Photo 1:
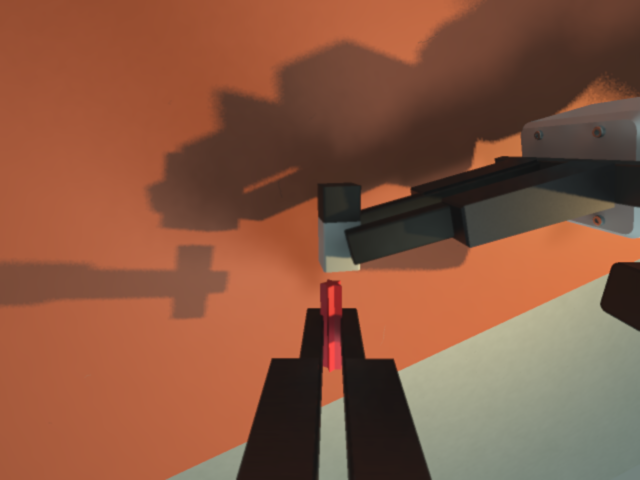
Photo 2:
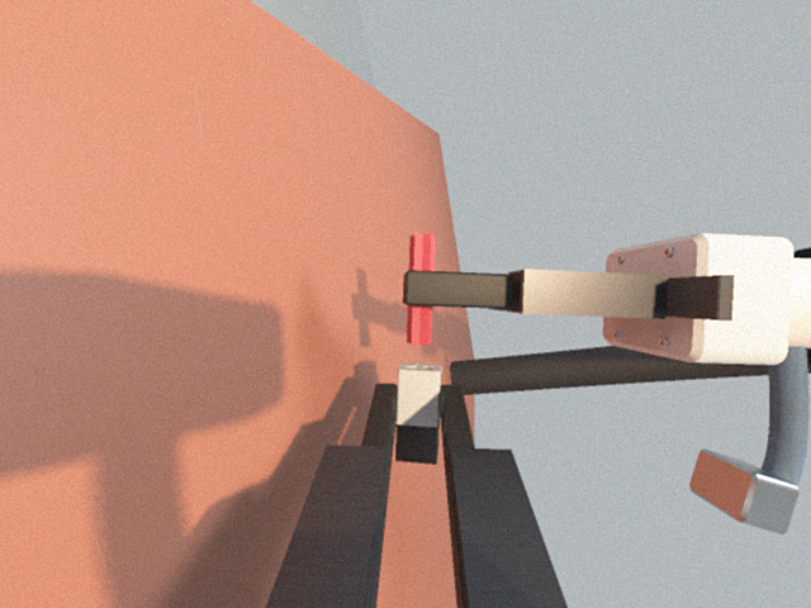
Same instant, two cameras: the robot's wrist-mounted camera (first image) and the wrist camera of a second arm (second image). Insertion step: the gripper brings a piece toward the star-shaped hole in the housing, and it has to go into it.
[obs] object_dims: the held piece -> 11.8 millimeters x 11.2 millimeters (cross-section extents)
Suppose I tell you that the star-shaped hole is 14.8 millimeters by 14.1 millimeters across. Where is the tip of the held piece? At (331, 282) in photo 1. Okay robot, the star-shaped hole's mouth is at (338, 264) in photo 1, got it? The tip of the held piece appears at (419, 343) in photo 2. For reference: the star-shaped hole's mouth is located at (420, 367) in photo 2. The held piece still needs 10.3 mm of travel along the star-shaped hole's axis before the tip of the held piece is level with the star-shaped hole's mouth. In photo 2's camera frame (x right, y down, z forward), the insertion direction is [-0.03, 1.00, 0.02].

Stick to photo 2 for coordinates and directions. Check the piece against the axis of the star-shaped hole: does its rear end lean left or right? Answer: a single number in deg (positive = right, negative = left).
0.0
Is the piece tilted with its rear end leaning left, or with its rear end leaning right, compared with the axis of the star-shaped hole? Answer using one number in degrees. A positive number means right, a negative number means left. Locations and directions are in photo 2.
0.0
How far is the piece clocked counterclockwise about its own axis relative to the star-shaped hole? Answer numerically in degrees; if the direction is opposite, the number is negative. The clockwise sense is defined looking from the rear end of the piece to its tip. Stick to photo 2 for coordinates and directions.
-10.4
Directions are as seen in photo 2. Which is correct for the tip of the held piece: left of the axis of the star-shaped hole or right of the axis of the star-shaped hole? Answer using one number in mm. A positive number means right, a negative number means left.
-1
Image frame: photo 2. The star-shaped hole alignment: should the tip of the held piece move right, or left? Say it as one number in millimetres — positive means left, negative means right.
-1
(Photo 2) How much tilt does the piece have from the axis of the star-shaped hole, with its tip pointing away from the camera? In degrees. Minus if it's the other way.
0.0
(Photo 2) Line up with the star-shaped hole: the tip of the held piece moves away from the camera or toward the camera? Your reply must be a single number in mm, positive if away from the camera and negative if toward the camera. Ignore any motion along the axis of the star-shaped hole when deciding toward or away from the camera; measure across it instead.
-3
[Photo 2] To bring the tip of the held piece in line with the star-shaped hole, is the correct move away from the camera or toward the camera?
Toward
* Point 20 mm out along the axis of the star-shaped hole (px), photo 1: (338, 300)
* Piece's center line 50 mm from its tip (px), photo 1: (332, 364)
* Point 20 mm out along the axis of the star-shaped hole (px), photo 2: (422, 323)
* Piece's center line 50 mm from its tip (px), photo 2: (422, 237)
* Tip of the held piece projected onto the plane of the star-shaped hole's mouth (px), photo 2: (418, 365)
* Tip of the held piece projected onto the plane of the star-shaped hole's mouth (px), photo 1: (331, 264)
